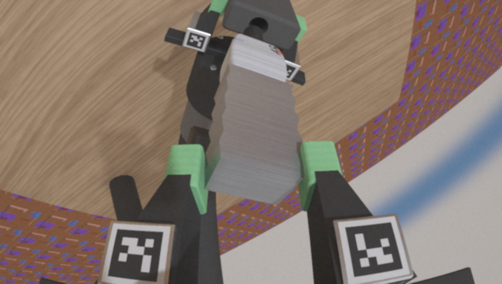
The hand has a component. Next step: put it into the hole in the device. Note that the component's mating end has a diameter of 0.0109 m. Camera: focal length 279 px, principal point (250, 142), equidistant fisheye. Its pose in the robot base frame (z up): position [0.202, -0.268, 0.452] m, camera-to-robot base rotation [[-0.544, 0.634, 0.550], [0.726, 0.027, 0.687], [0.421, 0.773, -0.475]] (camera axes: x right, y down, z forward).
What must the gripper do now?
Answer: Shift the component 3 mm right and 3 mm to the far side. Then guide it straight in.
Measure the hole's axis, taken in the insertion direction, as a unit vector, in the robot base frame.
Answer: [-0.10, 0.43, -0.89]
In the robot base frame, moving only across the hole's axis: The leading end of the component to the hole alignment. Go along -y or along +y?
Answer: +y
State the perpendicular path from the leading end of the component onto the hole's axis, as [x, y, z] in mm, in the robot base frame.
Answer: [0.1, 4.0, 1.9]
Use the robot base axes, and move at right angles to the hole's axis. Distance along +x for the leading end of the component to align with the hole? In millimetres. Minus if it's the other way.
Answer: 0
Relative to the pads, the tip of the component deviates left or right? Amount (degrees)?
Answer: 1° right
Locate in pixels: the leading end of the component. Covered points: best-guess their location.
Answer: (252, 33)
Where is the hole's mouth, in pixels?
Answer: (258, 26)
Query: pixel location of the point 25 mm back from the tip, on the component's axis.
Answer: (252, 56)
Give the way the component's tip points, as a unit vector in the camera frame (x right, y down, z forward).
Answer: [0.00, -0.74, 0.67]
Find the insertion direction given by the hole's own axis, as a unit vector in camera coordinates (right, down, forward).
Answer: [-0.01, -0.74, 0.67]
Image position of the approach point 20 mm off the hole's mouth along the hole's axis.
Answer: (259, 40)
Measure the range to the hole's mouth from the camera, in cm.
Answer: 17.5 cm
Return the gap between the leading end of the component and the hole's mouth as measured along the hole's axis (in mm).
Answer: 16
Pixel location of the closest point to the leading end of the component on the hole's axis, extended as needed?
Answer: (259, 37)
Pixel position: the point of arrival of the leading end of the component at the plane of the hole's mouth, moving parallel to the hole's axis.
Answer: (252, 22)
